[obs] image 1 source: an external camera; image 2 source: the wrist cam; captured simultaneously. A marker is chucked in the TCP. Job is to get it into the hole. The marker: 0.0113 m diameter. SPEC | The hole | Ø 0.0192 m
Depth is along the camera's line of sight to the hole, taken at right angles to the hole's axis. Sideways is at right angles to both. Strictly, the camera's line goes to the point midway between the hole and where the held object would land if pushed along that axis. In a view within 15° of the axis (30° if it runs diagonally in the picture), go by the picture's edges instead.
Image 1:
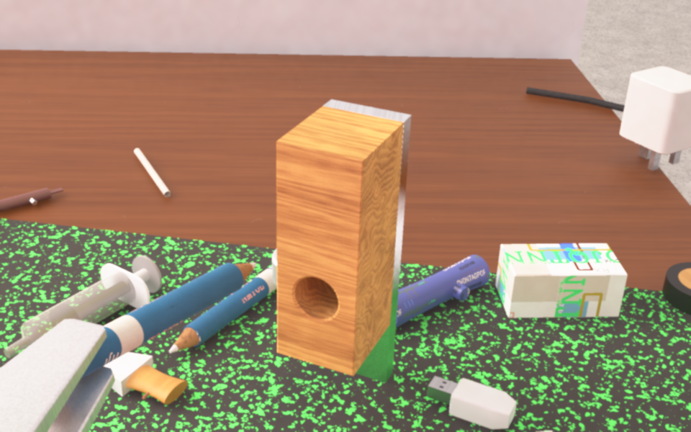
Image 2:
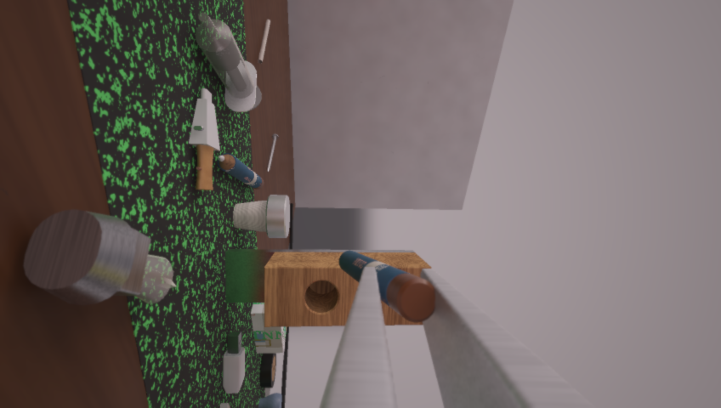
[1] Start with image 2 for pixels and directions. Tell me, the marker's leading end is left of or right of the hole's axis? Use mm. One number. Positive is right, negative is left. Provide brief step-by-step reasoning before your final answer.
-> Leading end at (344, 258), hole at (321, 297)
Gap along the axis ≈ 5.5 mm
Pushed straight in, it lands at (344, 256)
Its miss has a component of 24.5 px right
Scale that way ≈ 1.75 px/mm
Offset = 24.5 / 1.75 = 14.0 mm
Answer: 14.0
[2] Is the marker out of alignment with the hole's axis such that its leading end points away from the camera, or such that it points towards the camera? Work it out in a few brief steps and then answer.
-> Leading end at (344, 258)
50 mm back along its center line: (364, 270)
If it were straight, that would be at (350, 286)
The difference has a component of 14.5 px towards the camera
At about 2.33 px/mm, that's 14.5 / 2.33 = 6.2 mm
Its tail end leans asin(6.2 / 50) = 7° that way, so its leading end points away from the camera
Answer: away
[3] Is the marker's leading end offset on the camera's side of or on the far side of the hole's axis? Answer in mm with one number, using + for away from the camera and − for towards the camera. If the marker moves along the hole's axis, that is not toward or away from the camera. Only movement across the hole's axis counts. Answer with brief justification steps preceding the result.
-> Image 2: leading end at (344, 258), hole at (321, 297)
Image 1: leading end at (255, 264), hole at (315, 299)
Let g be the gap along the axis, d the offset away from image 2's camera, and s the offset to the right in image 2
s ≈ 14.0 mm
In image 2 it looks -21.2 mm out along the axis: 0.33 g + 0.94 d - 0.09 s = -21.2
In image 1 it looks 5.2 mm out along the axis: 0.66 g - 0.44 d - 0.61 s = 5.2
Solving: g = 5.4 mm, d = -23.1 mm
Answer: -23.1
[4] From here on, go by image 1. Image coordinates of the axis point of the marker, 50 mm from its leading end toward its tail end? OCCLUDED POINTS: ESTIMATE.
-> (169, 310)
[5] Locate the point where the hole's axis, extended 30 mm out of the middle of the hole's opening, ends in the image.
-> (280, 339)
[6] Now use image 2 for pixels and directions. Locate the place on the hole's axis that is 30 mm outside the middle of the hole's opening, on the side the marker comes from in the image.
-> (320, 317)
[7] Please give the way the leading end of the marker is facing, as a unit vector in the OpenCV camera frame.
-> [-0.21, 0.05, 0.98]
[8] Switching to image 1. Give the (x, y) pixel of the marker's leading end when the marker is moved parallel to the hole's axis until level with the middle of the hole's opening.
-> (262, 257)
